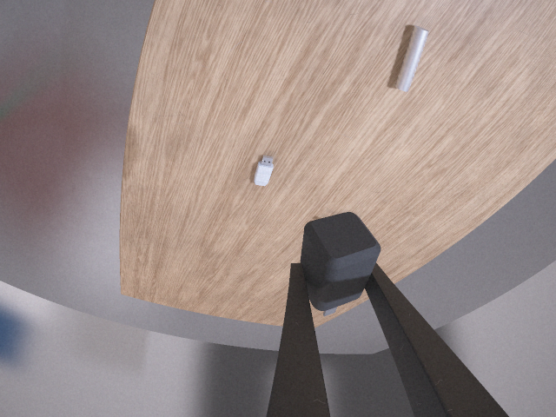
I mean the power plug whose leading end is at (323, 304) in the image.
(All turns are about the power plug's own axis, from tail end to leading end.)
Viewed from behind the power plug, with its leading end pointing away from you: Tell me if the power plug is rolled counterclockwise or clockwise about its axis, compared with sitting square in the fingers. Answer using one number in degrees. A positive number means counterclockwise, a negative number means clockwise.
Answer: 18.6
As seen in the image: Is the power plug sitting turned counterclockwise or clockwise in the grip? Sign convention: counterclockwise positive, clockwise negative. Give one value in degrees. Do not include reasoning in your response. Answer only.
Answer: 18.6
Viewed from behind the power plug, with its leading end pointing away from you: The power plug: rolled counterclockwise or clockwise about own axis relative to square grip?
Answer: counterclockwise
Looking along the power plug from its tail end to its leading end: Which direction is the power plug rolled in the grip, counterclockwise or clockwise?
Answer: counterclockwise
